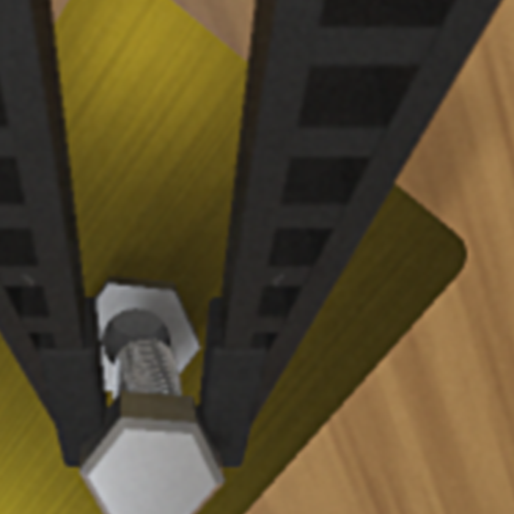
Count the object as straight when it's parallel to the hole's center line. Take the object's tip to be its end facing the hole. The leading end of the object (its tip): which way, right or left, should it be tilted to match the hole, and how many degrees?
Right, 2°

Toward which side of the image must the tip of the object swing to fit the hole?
Right

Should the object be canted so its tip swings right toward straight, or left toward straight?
Right

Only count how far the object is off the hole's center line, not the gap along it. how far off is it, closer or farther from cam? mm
farther, 3 mm

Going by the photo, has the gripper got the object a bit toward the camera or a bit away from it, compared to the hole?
A bit away from the camera, 3 mm.

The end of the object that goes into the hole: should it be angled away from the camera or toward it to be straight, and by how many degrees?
Away from the camera, 3°

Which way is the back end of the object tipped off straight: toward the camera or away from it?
The back end is tipped away from the camera.

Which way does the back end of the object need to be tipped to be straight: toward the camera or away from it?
The back end needs to be tipped toward the camera.

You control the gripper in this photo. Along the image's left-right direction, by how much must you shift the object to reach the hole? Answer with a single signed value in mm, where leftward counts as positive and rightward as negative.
+2 mm

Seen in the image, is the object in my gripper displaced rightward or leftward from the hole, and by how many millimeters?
Rightward, 2 mm
